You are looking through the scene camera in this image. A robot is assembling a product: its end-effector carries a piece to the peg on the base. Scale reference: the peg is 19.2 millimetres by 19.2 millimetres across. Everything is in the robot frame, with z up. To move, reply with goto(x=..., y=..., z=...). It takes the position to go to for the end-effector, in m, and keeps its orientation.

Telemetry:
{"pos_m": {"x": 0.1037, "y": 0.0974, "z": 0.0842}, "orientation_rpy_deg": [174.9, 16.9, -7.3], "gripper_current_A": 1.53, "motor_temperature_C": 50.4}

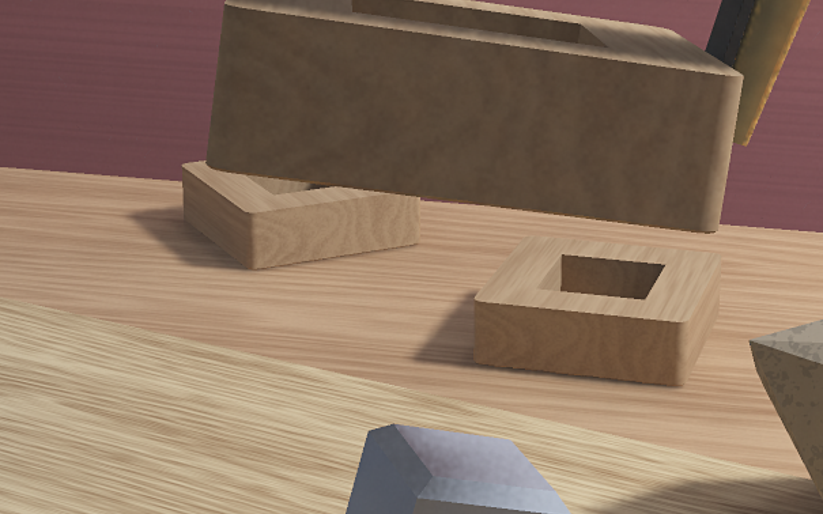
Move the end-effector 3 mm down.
goto(x=0.1037, y=0.0974, z=0.0812)
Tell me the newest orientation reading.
[174.9, 16.9, -7.3]
